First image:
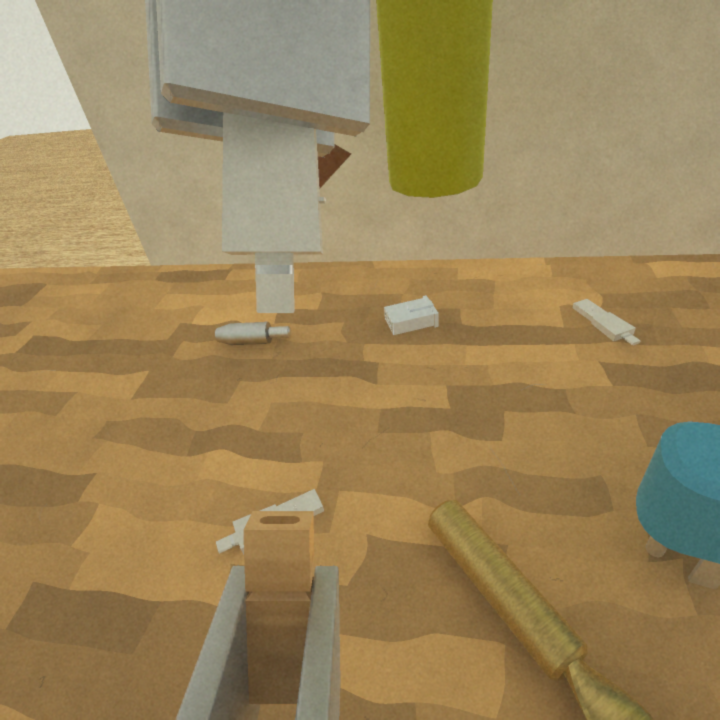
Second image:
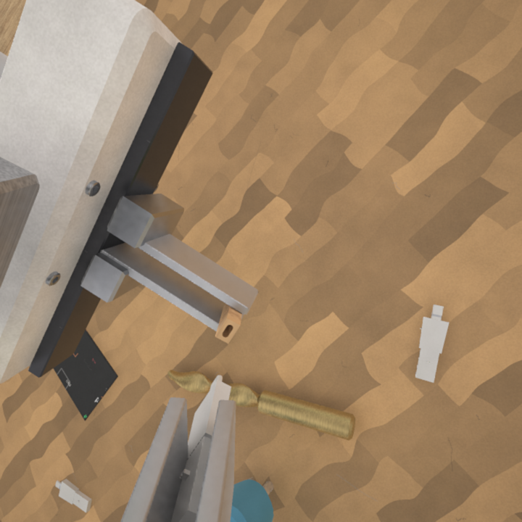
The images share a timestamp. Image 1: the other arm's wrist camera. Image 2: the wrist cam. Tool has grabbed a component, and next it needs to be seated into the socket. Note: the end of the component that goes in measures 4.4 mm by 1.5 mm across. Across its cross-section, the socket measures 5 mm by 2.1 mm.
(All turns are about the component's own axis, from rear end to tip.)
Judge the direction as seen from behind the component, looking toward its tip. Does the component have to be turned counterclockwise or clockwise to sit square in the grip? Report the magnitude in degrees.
29 deg counterclockwise

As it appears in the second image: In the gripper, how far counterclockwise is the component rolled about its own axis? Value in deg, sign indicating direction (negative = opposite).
-29

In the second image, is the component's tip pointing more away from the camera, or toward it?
away
